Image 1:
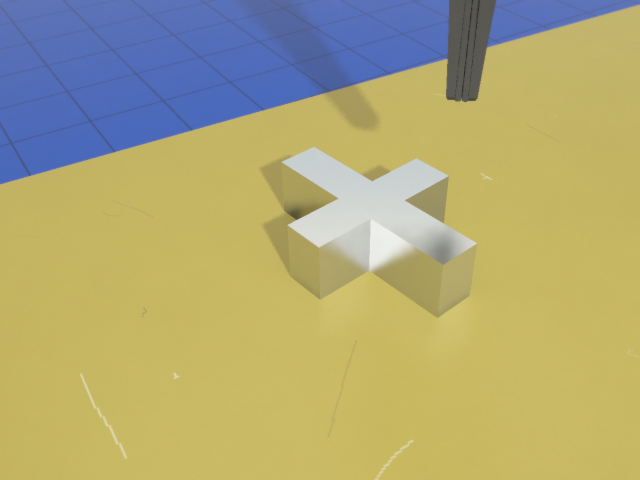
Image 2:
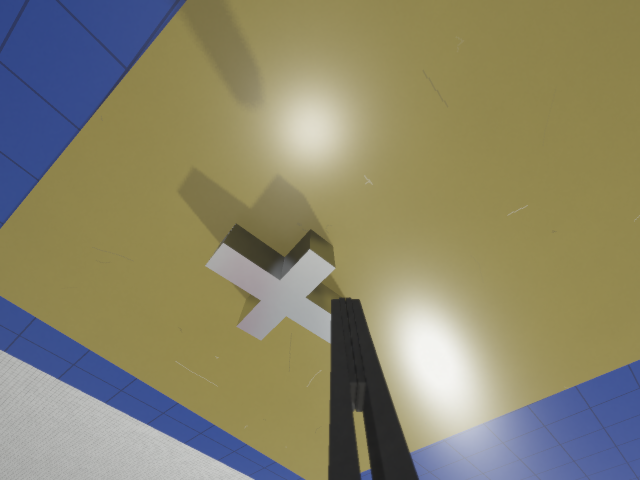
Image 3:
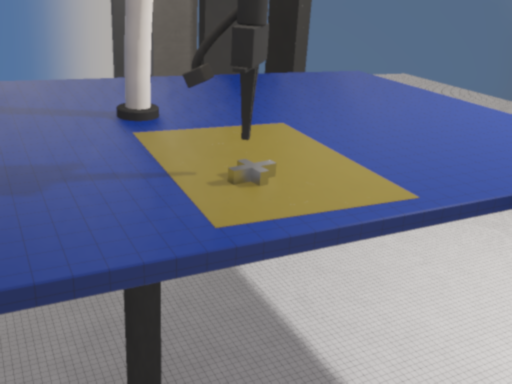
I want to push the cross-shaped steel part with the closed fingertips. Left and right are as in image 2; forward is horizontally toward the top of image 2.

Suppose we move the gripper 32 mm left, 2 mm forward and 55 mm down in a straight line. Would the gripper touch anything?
Yes.
